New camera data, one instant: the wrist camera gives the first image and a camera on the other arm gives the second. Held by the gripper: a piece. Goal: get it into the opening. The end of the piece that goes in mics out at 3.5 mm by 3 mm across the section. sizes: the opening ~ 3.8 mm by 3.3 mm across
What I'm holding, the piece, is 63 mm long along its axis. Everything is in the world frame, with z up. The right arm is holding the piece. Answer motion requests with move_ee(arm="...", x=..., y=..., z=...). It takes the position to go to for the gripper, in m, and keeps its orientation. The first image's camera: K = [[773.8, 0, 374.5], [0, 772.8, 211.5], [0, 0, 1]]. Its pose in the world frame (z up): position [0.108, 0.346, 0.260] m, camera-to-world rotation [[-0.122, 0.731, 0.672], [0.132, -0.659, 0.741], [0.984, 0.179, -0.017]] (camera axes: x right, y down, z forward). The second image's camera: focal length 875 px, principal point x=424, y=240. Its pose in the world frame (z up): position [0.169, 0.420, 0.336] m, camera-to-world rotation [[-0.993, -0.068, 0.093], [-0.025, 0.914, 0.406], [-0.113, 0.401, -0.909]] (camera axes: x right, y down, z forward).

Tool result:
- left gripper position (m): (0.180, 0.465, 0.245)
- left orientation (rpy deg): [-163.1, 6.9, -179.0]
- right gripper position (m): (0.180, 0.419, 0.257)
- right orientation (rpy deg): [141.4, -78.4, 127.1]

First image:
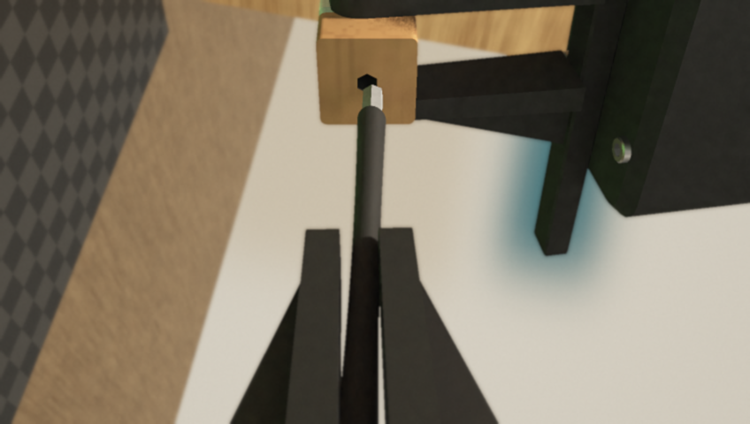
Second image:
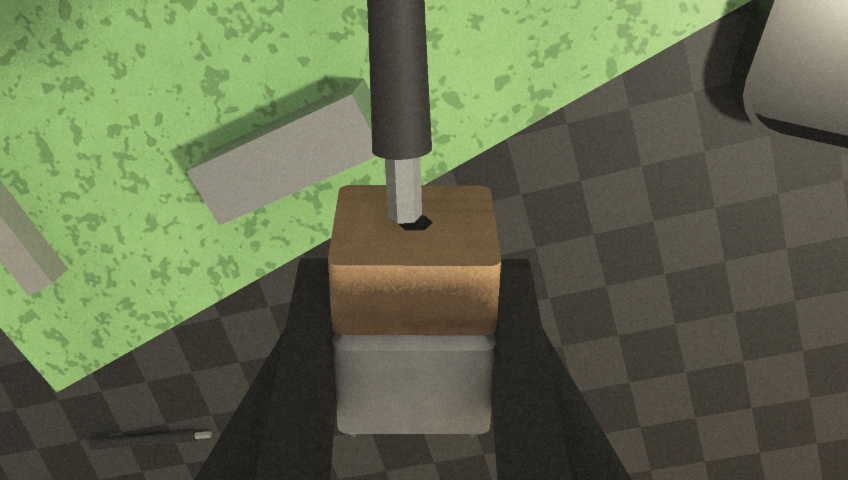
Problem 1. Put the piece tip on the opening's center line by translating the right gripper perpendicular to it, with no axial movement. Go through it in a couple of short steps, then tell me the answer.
Now at (0.180, 0.419, 0.257)
Move by (-0.001, 0.000, -0.001)
x: 0.180 - 0.001 = 0.179
y: 0.419 + 0.000 = 0.419
z: 0.257 - 0.001 = 0.256
Answer: move_ee(arm="right", x=0.179, y=0.419, z=0.256)
